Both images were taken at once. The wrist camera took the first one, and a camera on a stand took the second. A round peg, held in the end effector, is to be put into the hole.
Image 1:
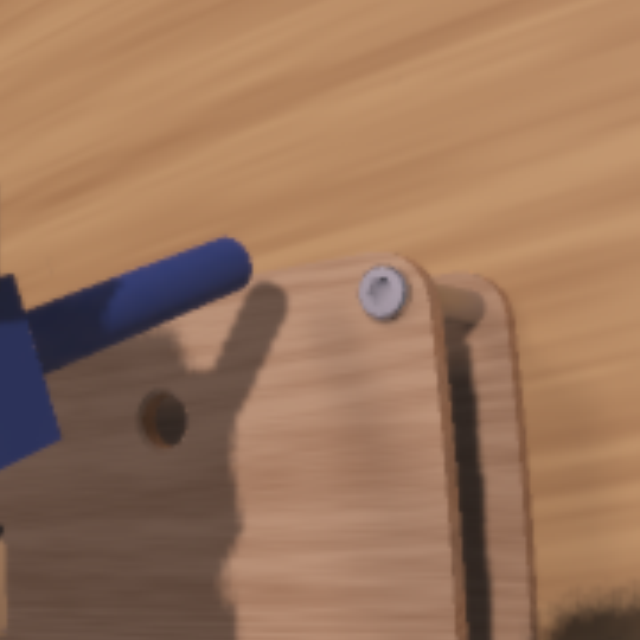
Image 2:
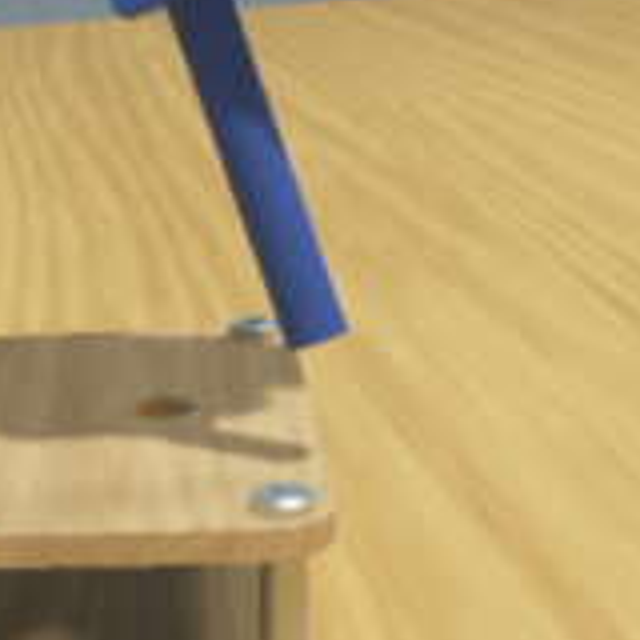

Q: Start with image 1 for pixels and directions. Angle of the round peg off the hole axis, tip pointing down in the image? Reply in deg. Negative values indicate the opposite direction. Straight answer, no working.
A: -19

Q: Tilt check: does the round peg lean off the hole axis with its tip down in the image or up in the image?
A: up

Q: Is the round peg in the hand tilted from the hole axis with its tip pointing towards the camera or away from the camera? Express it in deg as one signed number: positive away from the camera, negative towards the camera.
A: -4

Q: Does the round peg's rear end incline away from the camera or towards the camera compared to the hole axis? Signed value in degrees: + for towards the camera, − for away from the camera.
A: -4

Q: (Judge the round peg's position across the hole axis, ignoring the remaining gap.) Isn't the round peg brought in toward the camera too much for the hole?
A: Yes

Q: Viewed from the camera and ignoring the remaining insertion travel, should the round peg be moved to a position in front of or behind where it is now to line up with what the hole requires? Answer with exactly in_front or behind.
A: behind

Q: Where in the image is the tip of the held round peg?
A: (229, 264)

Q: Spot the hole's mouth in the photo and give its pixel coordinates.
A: (161, 420)

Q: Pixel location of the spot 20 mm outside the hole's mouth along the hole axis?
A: (67, 424)

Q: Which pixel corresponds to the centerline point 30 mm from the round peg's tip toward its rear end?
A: (55, 334)

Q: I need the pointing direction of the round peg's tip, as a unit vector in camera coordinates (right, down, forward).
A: [0.66, -0.33, 0.68]

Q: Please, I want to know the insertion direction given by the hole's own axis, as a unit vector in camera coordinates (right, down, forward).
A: [0.63, -0.01, 0.78]

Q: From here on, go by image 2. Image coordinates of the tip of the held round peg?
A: (317, 339)

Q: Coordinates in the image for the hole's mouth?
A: (160, 406)

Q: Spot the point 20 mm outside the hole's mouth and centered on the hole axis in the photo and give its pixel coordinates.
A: (155, 249)

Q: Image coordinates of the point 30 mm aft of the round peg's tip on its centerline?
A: (225, 76)

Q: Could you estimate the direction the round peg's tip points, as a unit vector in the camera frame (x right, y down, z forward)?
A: [0.36, 0.92, 0.15]

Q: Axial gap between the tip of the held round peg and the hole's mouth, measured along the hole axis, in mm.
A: 14.3 mm

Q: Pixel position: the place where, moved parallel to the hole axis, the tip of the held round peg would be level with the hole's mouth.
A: (317, 463)

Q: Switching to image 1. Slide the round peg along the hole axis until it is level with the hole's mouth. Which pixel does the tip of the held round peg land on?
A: (289, 274)

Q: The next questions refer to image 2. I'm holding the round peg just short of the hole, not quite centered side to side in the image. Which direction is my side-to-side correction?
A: Leftward.
